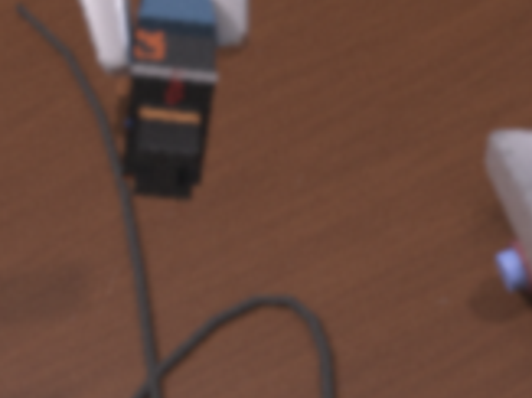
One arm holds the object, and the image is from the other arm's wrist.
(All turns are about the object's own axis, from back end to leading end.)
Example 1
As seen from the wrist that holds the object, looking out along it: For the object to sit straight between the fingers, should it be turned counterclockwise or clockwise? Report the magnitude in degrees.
20° clockwise
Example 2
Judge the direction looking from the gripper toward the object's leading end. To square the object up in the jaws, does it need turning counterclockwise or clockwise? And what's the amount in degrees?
20° clockwise
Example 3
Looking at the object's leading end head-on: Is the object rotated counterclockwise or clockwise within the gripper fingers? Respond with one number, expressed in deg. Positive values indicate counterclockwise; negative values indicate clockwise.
-20
